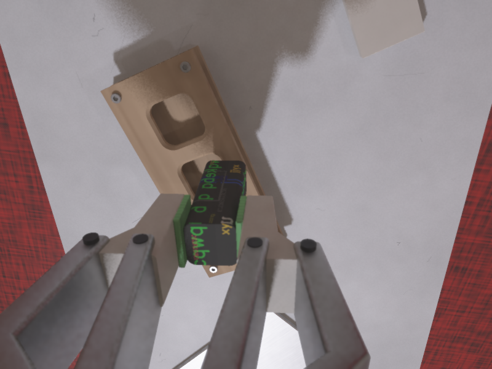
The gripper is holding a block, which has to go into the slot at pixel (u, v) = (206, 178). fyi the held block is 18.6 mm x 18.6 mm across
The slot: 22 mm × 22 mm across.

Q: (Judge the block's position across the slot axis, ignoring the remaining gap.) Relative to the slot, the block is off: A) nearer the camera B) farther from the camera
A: A
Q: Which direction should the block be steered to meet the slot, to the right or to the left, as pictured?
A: It should be steered to the left.
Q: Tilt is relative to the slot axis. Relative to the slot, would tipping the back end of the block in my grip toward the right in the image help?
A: No
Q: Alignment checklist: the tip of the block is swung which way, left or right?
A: left
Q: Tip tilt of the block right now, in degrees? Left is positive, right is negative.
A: +2°
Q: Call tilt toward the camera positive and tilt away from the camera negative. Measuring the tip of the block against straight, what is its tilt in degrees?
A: +2°
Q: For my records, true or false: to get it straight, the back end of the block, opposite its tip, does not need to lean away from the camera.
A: True
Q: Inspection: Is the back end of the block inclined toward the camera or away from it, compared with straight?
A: The back end is inclined 2° away from the camera.
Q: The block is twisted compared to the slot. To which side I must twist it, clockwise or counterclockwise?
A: Counterclockwise
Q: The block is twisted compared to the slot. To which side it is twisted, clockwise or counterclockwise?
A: Clockwise
